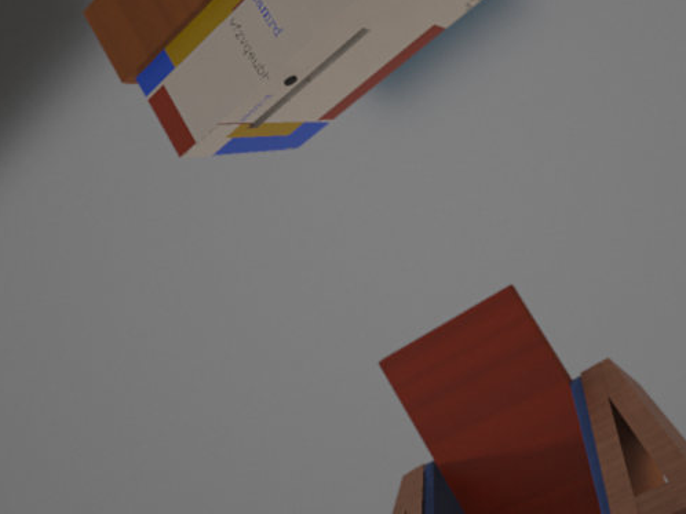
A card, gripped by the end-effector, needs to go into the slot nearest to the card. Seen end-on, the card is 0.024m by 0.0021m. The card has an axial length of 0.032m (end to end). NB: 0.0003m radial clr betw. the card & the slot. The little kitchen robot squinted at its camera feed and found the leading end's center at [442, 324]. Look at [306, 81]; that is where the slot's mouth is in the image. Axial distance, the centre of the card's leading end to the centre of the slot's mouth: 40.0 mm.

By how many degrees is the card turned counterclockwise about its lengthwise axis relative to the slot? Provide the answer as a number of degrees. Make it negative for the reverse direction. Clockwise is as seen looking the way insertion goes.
0

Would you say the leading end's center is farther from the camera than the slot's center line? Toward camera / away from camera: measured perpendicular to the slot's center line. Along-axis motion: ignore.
yes

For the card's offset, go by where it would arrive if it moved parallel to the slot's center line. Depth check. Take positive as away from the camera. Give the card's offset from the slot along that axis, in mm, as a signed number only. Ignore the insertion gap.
+3.9
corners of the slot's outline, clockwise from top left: [246, 128], [362, 27], [371, 29], [256, 128]
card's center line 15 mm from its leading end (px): [498, 418]
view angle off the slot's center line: 69 degrees
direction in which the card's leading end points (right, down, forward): [-0.52, -0.84, 0.14]
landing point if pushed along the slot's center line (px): [303, 93]
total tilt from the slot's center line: 0 degrees
